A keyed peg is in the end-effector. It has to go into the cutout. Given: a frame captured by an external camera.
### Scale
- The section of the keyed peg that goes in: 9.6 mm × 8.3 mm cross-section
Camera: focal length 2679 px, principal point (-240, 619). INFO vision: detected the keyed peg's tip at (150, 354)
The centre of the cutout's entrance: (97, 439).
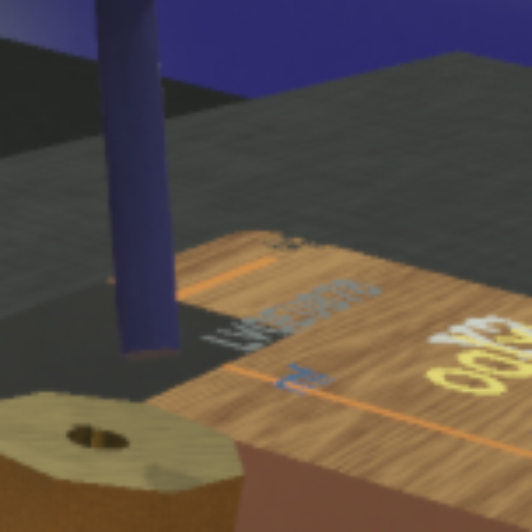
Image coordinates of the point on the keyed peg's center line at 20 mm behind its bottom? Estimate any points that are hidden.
(139, 209)
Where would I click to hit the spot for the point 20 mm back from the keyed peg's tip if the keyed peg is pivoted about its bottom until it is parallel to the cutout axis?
(174, 211)
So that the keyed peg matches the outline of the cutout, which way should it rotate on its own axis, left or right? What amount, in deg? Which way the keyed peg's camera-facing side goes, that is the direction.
Left, 2°
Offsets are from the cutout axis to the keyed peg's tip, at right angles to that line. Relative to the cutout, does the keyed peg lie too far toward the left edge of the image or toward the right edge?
It lies too far toward the right edge.
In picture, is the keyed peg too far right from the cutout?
Yes
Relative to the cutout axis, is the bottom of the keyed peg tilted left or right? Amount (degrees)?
Right, 13°
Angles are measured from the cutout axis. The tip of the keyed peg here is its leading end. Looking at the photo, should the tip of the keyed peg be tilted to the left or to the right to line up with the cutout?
To the left.
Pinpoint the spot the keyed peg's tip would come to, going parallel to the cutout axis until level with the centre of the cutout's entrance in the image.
(134, 447)
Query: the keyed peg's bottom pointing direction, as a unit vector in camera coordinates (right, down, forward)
[0.06, 1.00, -0.06]
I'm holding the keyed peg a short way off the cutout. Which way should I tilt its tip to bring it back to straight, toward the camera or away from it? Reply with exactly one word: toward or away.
away
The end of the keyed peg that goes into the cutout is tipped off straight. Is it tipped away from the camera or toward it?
toward
